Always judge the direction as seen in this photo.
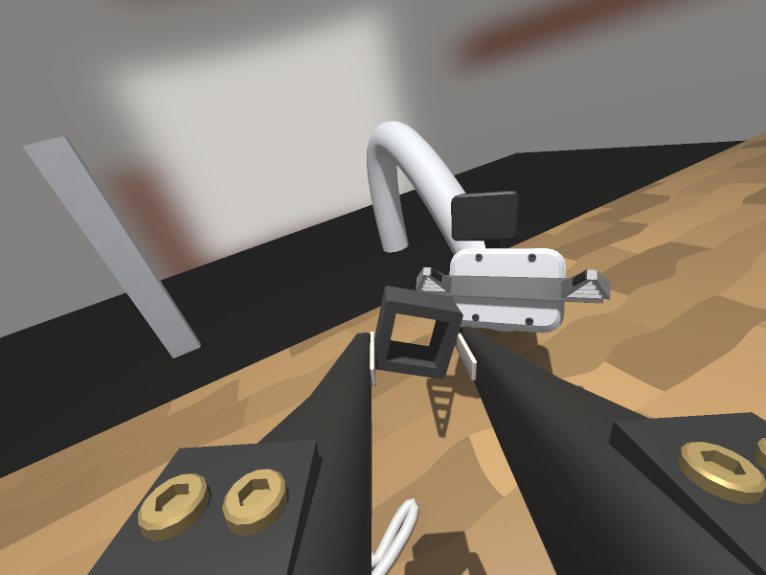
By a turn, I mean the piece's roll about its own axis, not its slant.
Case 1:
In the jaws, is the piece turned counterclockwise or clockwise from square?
clockwise
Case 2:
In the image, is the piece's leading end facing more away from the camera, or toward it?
away
